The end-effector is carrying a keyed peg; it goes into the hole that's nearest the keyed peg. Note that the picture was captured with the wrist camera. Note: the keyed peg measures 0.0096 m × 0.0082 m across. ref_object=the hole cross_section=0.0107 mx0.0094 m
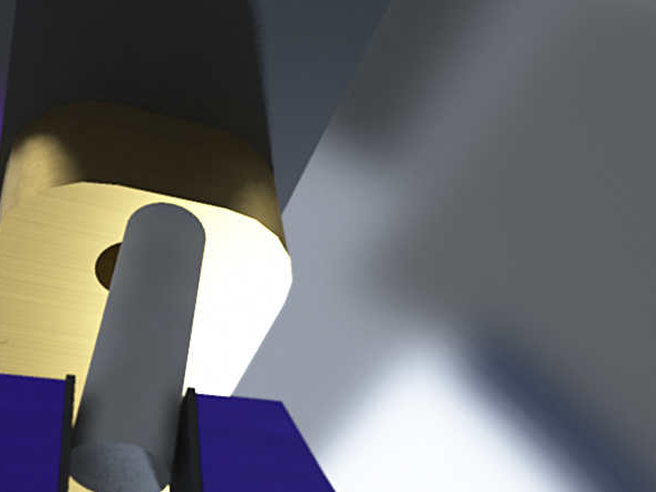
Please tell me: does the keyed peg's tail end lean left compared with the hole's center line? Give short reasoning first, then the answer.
Tip at x=165, y=236
20 mm back along its center line: x=134, y=390
If it were straight, that would be at x=171, y=395
The difference has a component of 37.6 px left
At about 11.95 px/mm, that's 37.6 / 11.95 = 3.1 mm
Its tail end leans asin(3.1 / 20) = 9° that way, so its tip points right
Answer: Yes
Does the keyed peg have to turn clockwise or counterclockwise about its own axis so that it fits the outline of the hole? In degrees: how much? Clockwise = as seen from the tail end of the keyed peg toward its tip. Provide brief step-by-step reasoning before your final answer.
Across its tip, its midline runs from x=126, y=226 to x=205, y=245
Matched to the hole, that would run from x=126, y=223 to x=204, y=248
So it's rolled about 5° counterclockwise
Answer: Clockwise, 5 degrees
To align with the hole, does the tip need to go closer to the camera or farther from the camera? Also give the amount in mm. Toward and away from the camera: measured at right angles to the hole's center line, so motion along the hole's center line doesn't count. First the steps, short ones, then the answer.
Tip at x=165, y=236, hole at x=133, y=270
Gap along the axis ≈ 7.8 mm
Pushed straight in, it lands at x=164, y=187
Its miss has a component of 82.9 px closer to the camera
Scale that way ≈ 6.88 px/mm
Offset = 82.9 / 6.88 = 12.0 mm
Answer: Farther, 12.0 mm
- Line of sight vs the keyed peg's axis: 40 degrees
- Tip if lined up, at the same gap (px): x=133, y=318
